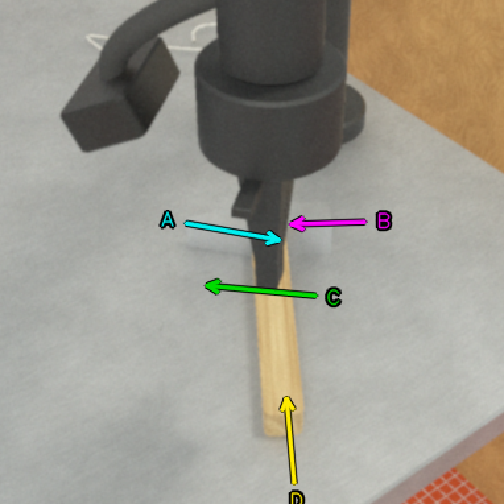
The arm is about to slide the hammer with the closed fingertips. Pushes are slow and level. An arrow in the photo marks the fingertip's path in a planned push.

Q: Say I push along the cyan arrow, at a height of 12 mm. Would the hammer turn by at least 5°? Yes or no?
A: Yes
